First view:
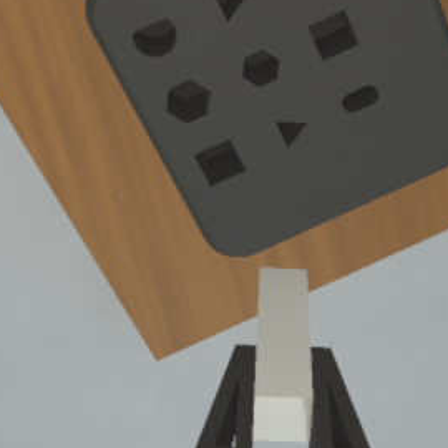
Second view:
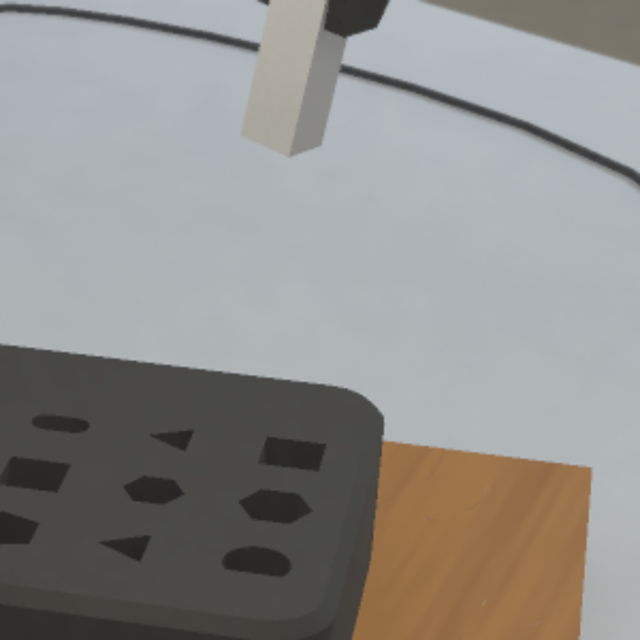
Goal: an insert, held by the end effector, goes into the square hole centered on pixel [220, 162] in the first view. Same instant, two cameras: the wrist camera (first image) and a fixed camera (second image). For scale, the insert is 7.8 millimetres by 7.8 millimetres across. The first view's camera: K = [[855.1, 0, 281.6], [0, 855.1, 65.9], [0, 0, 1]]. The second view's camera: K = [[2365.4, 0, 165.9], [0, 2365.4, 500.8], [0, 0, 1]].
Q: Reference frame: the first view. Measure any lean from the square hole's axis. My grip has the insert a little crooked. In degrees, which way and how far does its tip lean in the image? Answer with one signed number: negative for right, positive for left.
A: -8.3°
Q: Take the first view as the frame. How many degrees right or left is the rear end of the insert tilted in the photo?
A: 8.3° left.
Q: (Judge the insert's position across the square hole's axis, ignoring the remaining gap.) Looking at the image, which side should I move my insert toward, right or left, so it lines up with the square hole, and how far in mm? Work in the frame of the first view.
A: Left, 7 mm
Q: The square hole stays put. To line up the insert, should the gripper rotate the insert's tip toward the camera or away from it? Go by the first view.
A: Rotate the tip 1.7° away from the camera.
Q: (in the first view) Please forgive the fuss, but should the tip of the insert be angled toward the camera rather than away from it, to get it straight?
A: No
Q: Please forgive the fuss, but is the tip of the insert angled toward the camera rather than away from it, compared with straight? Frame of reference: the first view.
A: Yes
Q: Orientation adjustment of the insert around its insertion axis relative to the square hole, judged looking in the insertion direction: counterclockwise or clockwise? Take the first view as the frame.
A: counterclockwise
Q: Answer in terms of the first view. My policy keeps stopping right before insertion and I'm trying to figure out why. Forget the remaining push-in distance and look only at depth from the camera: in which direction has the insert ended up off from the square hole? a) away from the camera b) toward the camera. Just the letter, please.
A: a
